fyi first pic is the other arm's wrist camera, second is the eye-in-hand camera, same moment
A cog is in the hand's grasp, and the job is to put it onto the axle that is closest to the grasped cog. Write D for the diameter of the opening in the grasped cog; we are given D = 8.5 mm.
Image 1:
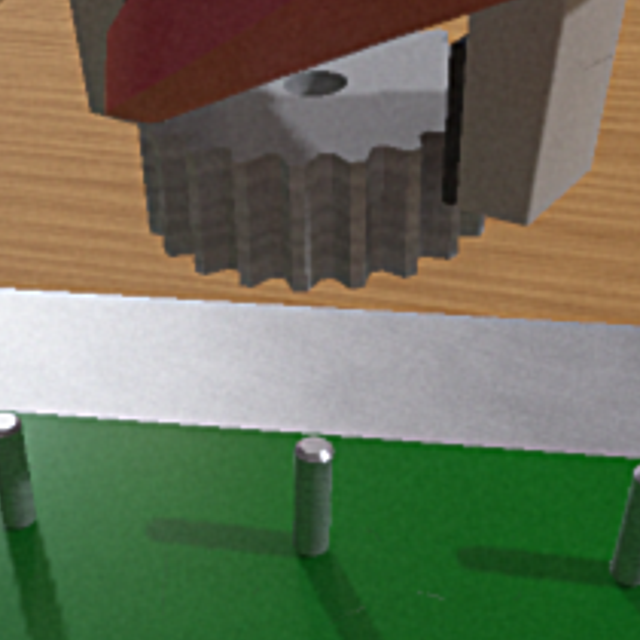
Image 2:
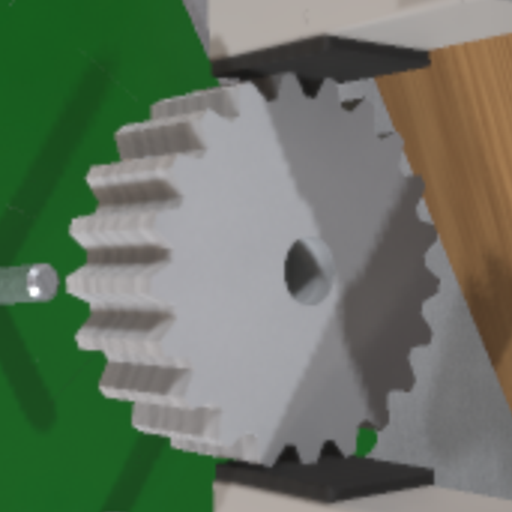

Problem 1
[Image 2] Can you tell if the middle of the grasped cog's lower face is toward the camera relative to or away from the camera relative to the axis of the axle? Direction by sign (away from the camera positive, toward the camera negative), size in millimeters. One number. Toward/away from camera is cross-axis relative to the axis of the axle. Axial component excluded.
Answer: 0.0
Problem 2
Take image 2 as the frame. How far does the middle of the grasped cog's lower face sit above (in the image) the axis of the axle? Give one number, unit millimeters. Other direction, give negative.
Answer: -0.8
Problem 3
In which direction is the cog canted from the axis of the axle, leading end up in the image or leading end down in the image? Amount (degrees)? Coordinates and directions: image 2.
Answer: 3 degrees up
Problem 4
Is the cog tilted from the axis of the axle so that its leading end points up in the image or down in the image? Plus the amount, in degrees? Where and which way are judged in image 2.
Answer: 3 degrees up
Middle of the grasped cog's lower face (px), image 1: (317, 201)
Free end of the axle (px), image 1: (314, 445)
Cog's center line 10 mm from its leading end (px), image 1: (316, 134)
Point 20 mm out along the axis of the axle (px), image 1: (317, 344)
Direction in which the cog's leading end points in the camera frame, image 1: [0.10, 0.78, 0.62]
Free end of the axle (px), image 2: (46, 281)
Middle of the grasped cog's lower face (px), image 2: (218, 271)
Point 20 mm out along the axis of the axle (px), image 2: (115, 275)
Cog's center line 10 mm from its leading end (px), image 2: (269, 271)
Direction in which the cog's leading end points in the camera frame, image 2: [-0.59, 0.01, 0.81]
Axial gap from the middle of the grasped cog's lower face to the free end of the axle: 44.0 mm
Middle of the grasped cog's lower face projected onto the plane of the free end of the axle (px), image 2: (47, 286)
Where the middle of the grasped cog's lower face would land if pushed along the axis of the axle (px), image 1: (309, 443)
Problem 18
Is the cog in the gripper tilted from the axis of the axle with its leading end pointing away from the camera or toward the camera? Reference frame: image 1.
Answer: Toward
